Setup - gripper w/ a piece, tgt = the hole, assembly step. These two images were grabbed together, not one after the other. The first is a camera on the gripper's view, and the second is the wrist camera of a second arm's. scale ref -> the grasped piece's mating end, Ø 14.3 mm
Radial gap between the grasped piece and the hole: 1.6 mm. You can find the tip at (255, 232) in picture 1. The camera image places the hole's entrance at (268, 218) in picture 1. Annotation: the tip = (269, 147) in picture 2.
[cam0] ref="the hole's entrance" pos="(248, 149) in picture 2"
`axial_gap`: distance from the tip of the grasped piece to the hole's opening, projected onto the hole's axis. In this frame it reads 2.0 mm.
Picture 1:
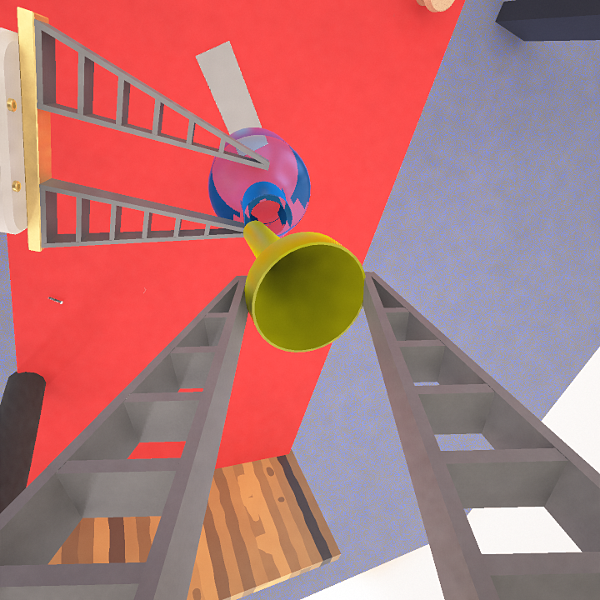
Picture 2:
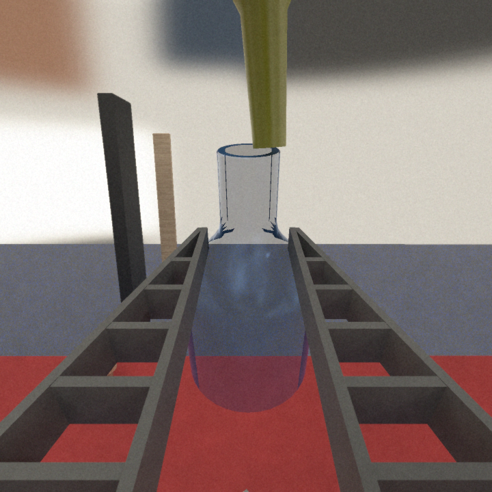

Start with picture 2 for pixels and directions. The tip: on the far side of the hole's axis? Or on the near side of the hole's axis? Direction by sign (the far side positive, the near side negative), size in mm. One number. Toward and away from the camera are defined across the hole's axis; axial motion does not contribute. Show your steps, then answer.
Picture 2: tip at (269, 147), hole at (248, 149)
Picture 1: tip at (255, 232), hole at (268, 218)
Let g be the gap along the axis, d the offset away from picture 2's camera, and s the offset to the right in picture 2
s ≈ 7.5 mm
In picture 2 it looks 0.9 mm out along the axis: 0.98 g + 0.22 d - 0.01 s = 0.9
In picture 1 it looks -7.9 mm across the axis (right is positive): 0.86 d - 0.51 s = -7.9
Solving: g = 2.1 mm, d = -4.7 mm
=> -4.7
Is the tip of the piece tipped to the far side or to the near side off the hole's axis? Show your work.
If it were straight, the piece would be seen about 78° from end-on
It's seen about 88° from end-on
Its back end leans 88 - 78 = 10° to the far side, so its tip points to the near side
=> Near side
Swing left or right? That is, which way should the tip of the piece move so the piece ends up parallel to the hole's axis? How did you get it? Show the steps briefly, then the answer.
Tip at (269, 147)
30 mm back along its center line: (265, 47)
If it were straight, that would be at (273, 43)
The difference has a component of 7.4 px left
At about 3.28 px/mm, that's 7.4 / 3.28 = 2.3 mm
Its back end leans asin(2.3 / 30) = 4° that way, so its tip points right
=> Left
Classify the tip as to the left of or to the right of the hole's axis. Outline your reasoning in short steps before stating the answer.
Tip at (269, 147), hole at (248, 149)
Gap along the axis ≈ 2.0 mm
Pushed straight in, it lands at (269, 153)
Its miss has a component of 21.0 px right
Scale that way ≈ 2.8 px/mm
Offset = 21.0 / 2.8 = 7.5 mm
=> Right
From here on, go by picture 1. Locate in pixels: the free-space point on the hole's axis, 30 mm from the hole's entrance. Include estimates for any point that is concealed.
(274, 240)
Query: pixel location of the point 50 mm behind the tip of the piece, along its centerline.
(289, 273)
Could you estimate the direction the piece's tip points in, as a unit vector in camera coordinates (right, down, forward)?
[-0.36, -0.45, 0.82]
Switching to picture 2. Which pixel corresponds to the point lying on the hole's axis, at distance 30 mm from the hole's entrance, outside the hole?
(248, 52)
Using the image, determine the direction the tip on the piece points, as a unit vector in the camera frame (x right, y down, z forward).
[0.07, 0.94, 0.33]
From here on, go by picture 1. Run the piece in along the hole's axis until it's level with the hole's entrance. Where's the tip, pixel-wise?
(254, 231)
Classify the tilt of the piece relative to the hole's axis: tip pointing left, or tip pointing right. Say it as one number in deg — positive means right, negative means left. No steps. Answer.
-11
